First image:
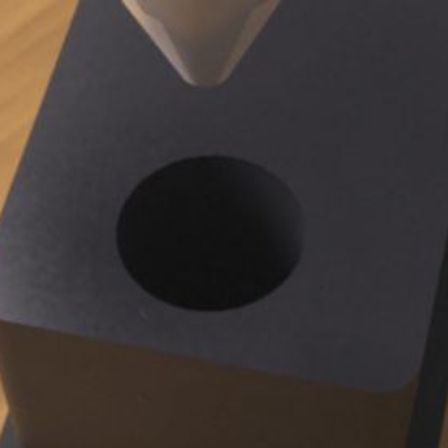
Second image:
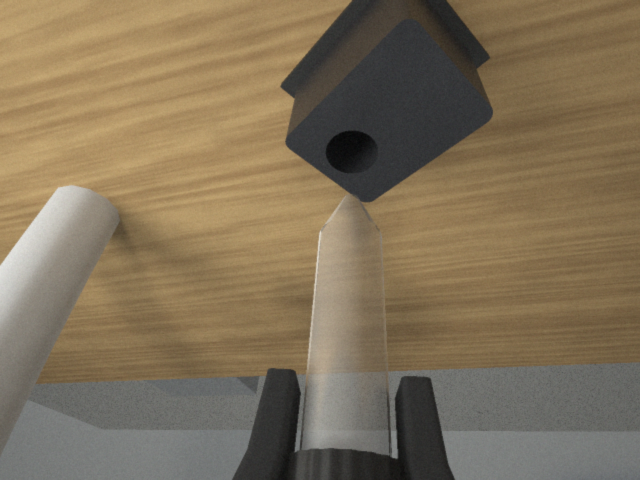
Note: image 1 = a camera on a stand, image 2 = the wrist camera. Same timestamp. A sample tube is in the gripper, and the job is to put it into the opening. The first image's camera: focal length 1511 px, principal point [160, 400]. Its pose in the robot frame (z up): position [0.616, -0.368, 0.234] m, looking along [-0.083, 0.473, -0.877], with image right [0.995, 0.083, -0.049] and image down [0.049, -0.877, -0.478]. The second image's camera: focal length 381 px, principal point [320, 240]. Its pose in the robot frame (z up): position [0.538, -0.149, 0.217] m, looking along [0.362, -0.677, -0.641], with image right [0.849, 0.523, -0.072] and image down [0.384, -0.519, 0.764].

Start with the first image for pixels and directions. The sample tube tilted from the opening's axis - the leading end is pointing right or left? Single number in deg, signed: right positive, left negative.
-0.2
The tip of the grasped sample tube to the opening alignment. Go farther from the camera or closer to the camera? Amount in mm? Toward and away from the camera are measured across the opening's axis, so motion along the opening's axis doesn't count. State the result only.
0.5 mm closer
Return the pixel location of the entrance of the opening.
[210, 231]
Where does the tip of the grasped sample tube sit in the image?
[205, 66]
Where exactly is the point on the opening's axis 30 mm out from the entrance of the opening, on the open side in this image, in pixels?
[205, 89]
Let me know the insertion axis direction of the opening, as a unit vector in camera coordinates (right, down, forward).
[0.05, 0.48, 0.88]
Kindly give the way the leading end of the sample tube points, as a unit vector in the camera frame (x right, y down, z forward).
[0.05, 0.48, 0.88]
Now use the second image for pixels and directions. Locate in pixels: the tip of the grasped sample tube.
[351, 199]
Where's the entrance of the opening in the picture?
[351, 153]
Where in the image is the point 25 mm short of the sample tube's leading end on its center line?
[350, 242]
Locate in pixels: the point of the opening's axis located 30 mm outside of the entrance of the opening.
[350, 194]
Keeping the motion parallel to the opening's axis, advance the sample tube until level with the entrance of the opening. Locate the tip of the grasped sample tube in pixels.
[352, 152]
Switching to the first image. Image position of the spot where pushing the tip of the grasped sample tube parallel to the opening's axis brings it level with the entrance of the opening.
[210, 228]
